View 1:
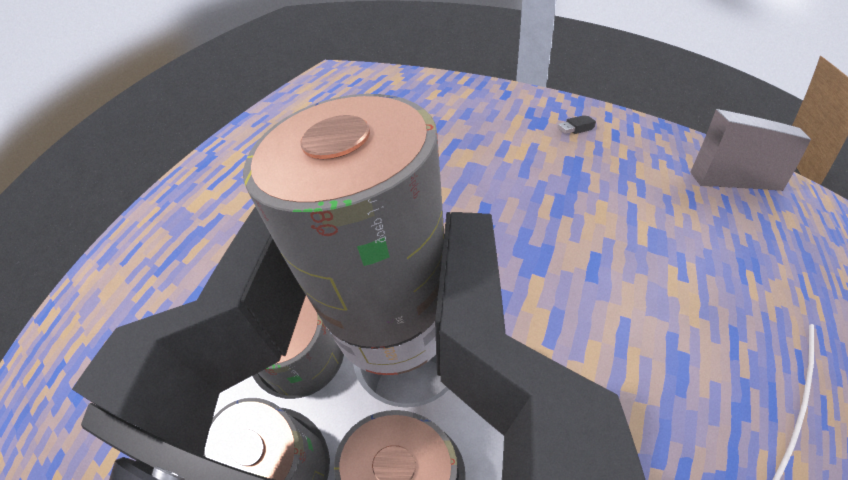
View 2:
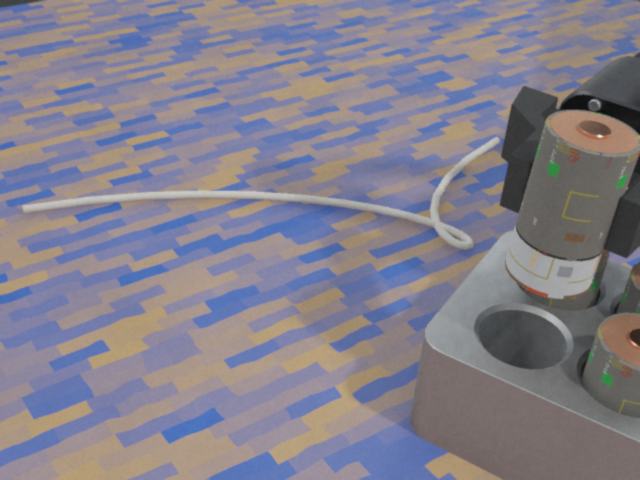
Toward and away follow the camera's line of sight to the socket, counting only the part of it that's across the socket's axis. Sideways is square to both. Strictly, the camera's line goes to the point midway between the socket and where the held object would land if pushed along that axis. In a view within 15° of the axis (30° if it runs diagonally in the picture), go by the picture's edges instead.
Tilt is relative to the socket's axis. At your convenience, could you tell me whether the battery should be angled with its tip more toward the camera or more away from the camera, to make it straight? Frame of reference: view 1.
Toward
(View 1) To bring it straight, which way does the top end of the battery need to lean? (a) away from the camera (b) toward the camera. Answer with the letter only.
a
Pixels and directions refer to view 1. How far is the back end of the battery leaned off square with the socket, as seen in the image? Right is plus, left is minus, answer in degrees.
-3°
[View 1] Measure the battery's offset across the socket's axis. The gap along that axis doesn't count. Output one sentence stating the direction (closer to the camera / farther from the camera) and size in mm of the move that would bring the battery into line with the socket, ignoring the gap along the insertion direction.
Move it 3.2 mm farther from the camera.
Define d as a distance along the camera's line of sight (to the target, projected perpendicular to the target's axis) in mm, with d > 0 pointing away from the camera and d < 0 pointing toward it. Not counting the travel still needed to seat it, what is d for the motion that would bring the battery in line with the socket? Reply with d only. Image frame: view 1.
3.2
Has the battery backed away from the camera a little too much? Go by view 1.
No
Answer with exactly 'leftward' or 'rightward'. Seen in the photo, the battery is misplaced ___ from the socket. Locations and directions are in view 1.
leftward
